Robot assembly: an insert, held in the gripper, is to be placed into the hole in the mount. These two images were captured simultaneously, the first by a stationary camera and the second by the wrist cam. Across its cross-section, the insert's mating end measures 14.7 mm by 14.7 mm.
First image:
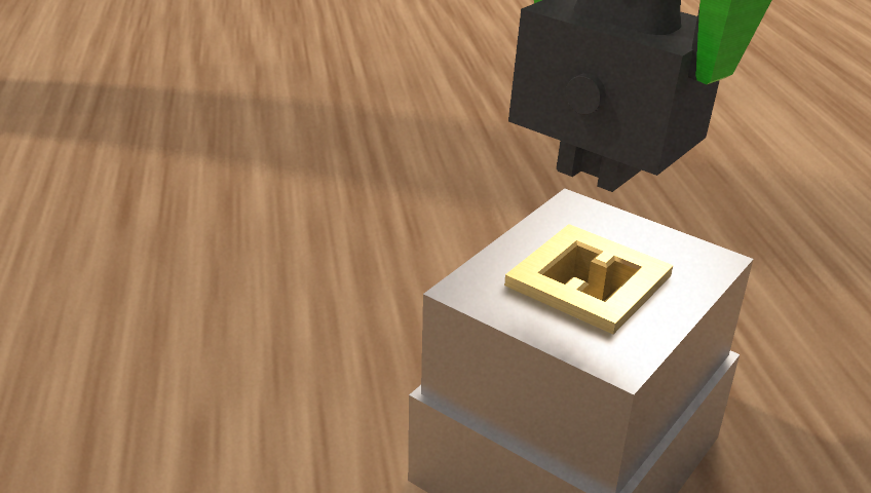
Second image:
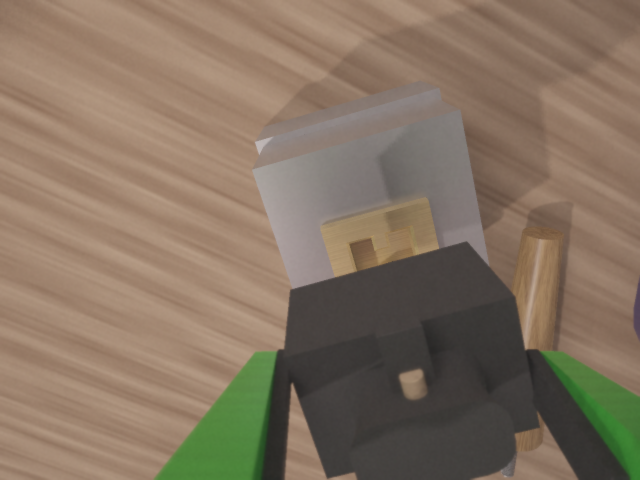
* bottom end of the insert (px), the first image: [599, 171]
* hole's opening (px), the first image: [590, 269]
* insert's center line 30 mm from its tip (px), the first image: [621, 45]
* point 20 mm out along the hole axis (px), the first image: [600, 197]
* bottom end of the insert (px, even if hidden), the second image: [385, 297]
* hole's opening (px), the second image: [386, 264]
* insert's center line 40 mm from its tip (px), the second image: [419, 408]
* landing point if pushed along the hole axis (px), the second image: [374, 255]
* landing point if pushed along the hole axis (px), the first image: [587, 259]

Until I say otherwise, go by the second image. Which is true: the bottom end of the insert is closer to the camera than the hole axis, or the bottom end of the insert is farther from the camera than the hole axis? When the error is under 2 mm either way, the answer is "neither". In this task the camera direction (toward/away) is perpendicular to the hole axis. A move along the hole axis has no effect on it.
closer

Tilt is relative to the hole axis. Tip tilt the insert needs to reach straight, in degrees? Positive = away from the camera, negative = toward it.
-2°

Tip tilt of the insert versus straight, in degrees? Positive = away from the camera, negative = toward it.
+2°

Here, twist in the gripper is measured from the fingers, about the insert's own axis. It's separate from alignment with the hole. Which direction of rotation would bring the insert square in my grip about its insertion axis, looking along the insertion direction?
Clockwise

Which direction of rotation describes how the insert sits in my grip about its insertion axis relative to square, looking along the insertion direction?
Counterclockwise

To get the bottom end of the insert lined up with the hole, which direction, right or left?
right

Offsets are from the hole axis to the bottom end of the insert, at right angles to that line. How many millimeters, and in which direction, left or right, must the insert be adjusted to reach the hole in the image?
3 mm, right

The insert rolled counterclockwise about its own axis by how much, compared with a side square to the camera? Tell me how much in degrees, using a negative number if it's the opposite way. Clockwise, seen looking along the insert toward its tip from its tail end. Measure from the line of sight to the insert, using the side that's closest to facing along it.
-2

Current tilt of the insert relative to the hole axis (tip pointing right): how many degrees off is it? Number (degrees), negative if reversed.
-1

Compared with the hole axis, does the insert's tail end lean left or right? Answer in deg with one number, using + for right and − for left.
+1

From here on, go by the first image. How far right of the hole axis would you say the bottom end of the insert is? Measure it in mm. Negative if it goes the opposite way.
-1

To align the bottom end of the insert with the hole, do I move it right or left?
right
